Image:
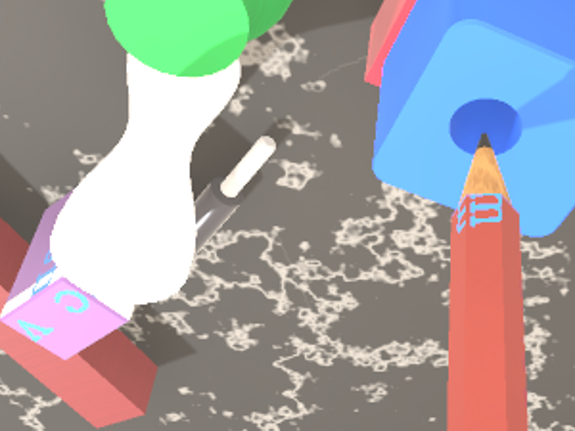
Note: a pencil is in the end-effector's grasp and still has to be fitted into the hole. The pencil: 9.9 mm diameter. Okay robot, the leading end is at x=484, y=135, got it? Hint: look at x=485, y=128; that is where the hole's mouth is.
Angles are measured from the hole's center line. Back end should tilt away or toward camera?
toward
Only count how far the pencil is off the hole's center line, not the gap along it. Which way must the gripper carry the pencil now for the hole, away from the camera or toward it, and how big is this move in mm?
Toward the camera, 1.3 mm.
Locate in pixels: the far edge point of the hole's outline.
x=486, y=156
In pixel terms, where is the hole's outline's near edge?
x=485, y=98
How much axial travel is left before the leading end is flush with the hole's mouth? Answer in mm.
0.2 mm
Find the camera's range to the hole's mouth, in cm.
16.3 cm
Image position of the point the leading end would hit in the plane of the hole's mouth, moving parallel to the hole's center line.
x=484, y=134
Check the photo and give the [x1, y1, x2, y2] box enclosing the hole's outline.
[449, 98, 522, 156]
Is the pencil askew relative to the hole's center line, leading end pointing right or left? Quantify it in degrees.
0.0°
